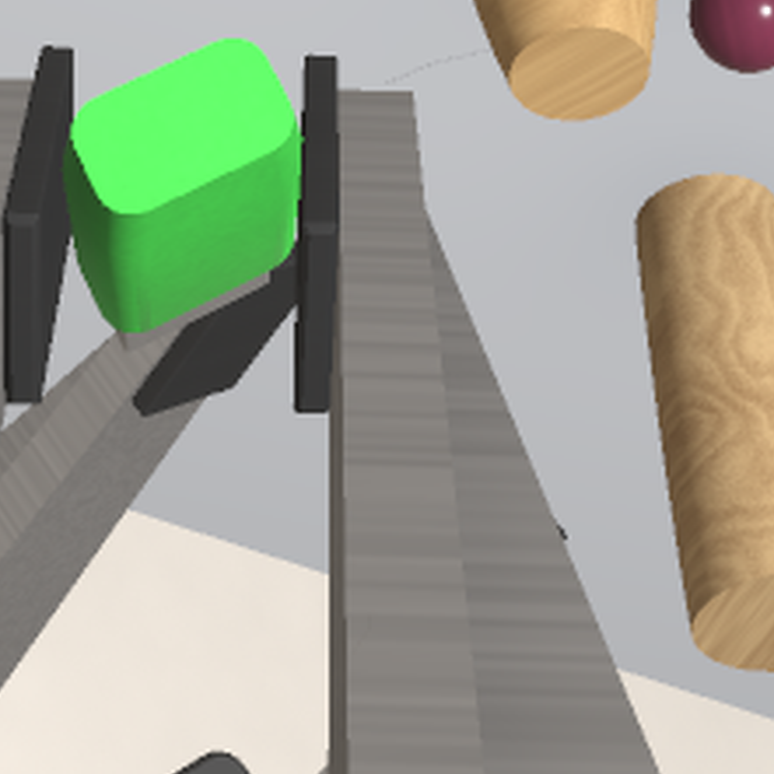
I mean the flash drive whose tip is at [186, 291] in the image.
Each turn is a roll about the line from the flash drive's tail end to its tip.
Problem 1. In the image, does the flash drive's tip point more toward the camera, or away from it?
away

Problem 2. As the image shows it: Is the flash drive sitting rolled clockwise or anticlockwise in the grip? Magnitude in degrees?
anticlockwise, 29 degrees

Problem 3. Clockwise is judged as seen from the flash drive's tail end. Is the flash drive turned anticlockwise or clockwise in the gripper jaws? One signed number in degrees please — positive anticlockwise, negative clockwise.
29

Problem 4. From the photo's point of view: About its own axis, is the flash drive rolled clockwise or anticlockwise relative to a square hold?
anticlockwise
